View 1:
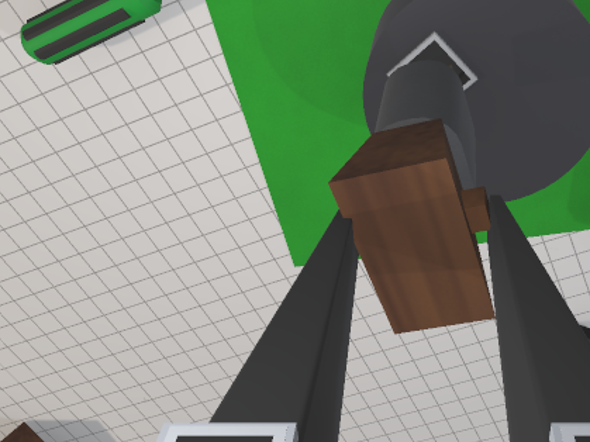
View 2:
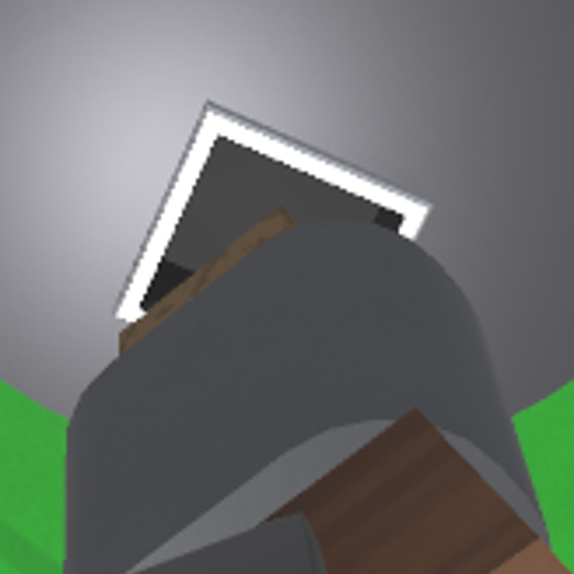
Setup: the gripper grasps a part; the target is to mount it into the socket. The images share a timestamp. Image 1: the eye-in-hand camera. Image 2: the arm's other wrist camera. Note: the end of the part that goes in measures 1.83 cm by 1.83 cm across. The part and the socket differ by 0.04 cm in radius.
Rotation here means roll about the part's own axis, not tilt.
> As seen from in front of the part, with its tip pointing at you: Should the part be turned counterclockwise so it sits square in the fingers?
yes

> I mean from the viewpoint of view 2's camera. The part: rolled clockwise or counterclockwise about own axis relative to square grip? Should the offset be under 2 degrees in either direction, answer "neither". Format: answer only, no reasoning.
counterclockwise

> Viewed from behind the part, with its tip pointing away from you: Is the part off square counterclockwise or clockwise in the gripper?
counterclockwise

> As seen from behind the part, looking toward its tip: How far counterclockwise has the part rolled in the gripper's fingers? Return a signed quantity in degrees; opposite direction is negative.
16
